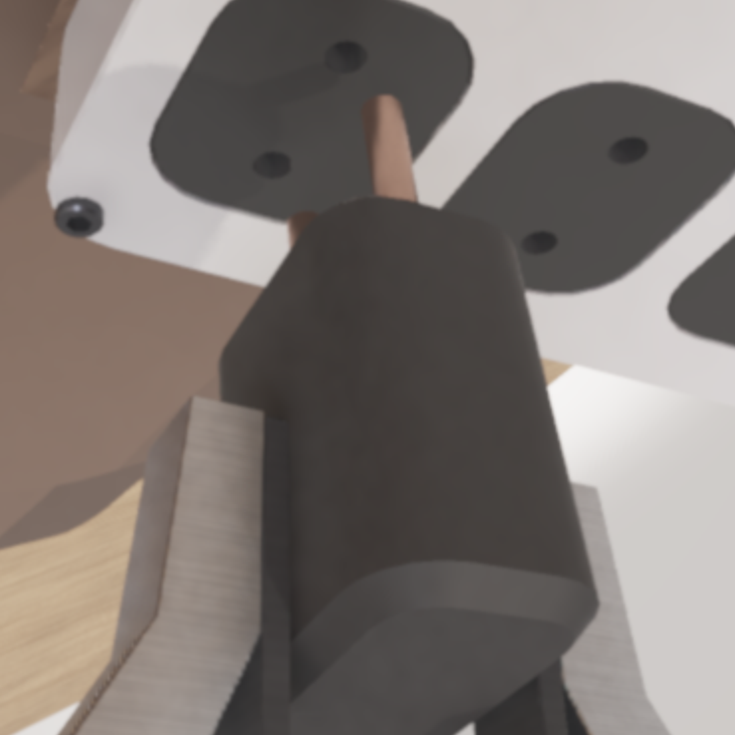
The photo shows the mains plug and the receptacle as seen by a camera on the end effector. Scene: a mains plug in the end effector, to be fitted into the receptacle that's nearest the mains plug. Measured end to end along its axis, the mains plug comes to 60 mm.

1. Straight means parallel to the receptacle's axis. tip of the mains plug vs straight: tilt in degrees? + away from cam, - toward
+2°

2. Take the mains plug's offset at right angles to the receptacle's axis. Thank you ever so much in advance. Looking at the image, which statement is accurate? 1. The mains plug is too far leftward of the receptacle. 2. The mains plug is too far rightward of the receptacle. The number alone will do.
2

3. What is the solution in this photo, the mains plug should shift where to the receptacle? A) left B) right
A

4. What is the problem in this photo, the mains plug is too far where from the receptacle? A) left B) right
B

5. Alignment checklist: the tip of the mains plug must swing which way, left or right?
right

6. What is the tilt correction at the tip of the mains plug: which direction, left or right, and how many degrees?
Right, 2°
